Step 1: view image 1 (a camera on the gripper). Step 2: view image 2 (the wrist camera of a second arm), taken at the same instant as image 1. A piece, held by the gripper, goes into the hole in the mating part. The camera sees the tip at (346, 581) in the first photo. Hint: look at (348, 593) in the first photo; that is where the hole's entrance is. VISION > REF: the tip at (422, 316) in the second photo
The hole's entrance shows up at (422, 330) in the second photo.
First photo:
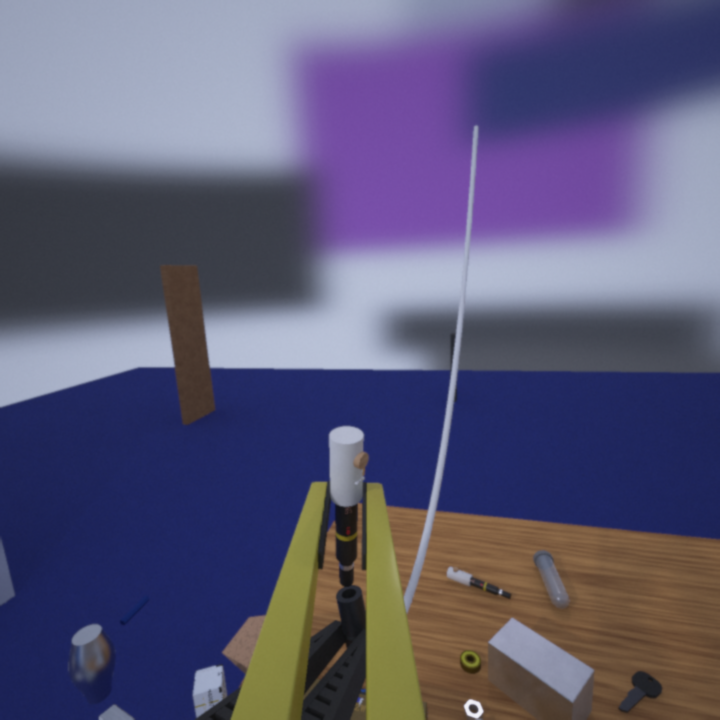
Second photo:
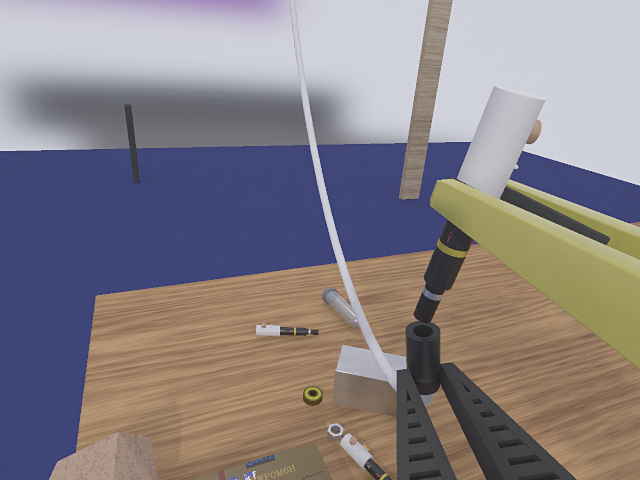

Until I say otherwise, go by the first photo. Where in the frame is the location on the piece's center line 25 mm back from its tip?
(346, 535)
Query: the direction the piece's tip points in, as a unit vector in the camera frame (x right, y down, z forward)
[-0.01, 0.94, 0.35]
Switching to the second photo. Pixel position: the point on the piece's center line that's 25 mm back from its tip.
(449, 253)
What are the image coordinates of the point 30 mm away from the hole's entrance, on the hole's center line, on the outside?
(422, 250)
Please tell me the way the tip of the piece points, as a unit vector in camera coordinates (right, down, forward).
[-0.21, 0.85, 0.48]
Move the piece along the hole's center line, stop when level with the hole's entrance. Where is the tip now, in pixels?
(422, 330)
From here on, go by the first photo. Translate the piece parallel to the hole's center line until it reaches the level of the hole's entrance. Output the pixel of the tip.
(348, 593)
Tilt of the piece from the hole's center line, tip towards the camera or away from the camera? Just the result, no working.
away
